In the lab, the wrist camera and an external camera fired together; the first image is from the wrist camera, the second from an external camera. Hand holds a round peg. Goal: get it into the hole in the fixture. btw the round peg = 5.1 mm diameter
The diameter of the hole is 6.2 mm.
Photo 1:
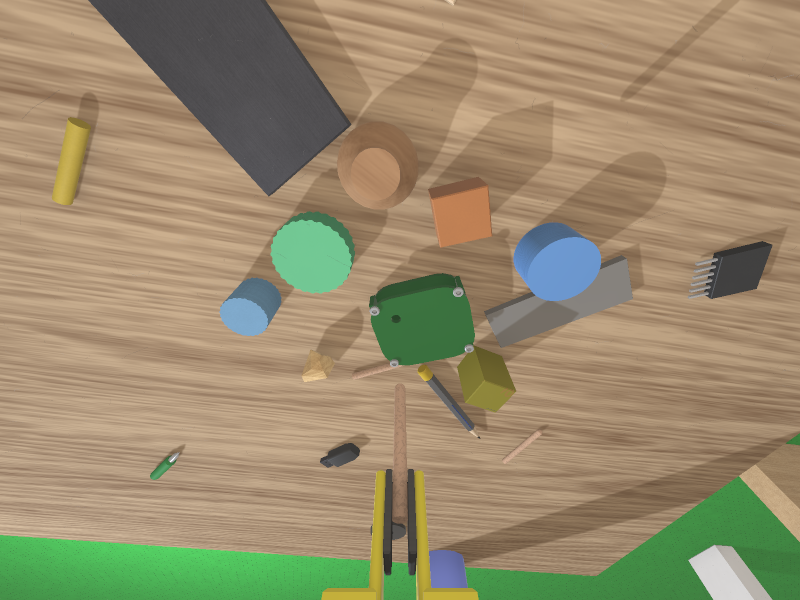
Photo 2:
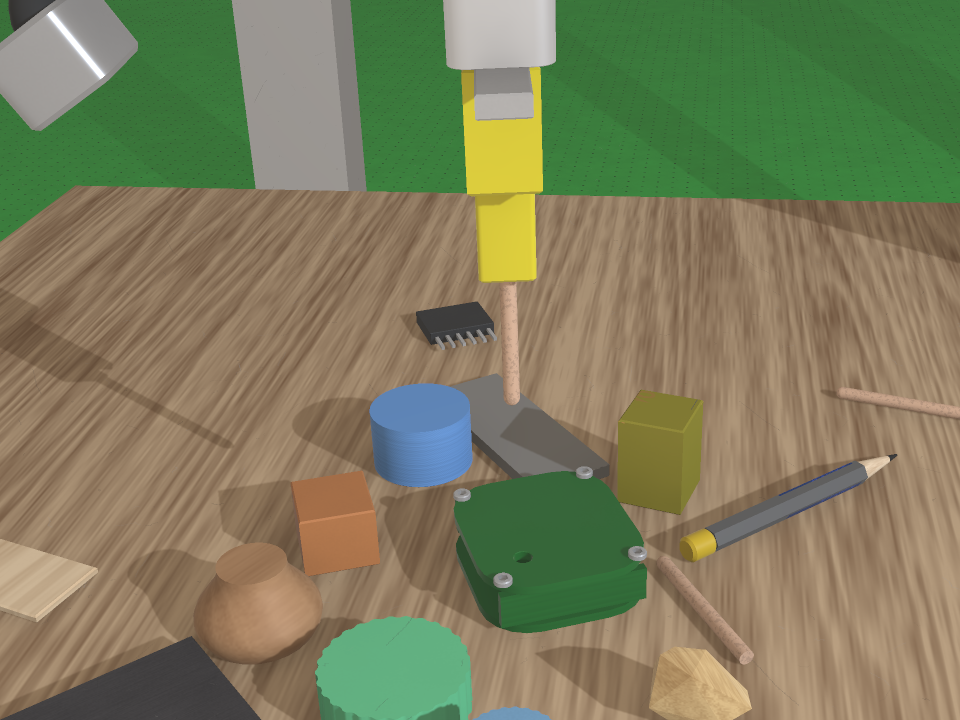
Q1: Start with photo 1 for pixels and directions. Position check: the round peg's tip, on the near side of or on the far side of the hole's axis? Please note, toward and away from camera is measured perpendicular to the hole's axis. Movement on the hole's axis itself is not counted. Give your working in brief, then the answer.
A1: Photo 1: tip at (399, 384), hole at (396, 319)
Photo 2: tip at (512, 404), hole at (522, 557)
Let g be the gap along the axis, d the offset away from photo 1's camera, and s the offset to the right in photo 1
s ≈ 2.5 mm
In photo 1 it looks 31.2 mm out along the axis: 0.58 g + 0.81 d - 0.01 s = 31.2
In photo 2 it looks 47.0 mm out along the axis: 0.81 g + 0.58 s = 47.0
Solving: g = 56.2 mm, d = -1.7 mm
Answer: Near side
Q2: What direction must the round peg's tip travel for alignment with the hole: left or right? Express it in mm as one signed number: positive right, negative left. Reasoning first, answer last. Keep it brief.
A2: Tip at (399, 384), hole at (396, 319)
Gap along the axis ≈ 56.1 mm
Pushed straight in, it lands at (399, 316)
Its miss has a component of 3.9 px right
Scale that way ≈ 1.58 px/mm
Offset = 3.9 / 1.58 = 2.5 mm
Answer: -2.5
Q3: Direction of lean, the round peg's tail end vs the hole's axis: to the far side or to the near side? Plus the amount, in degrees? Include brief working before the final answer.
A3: If it were straight, the round peg would be seen about 48° from end-on
It's seen about 48° from end-on
Its tail end leans 48 - 48 = 0°
Answer: 0 degrees
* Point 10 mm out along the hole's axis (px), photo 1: (395, 328)
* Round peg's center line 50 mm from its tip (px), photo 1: (399, 499)
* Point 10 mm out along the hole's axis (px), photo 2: (522, 531)
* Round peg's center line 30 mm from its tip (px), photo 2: (509, 316)
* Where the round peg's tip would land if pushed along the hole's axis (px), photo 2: (517, 552)
